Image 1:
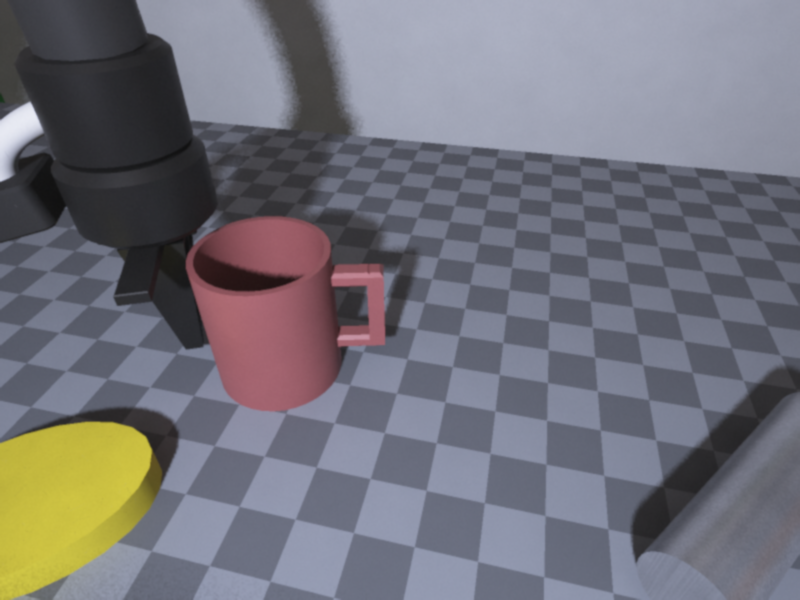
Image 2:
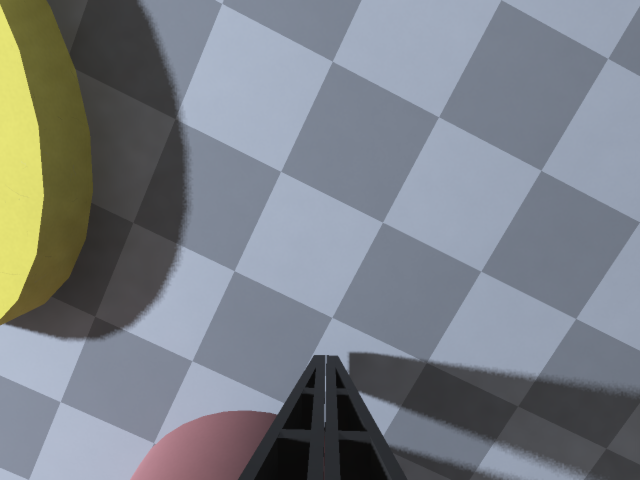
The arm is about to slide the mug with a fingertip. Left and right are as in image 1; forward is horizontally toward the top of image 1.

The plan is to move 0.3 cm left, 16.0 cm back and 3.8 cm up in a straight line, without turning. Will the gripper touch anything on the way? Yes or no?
No
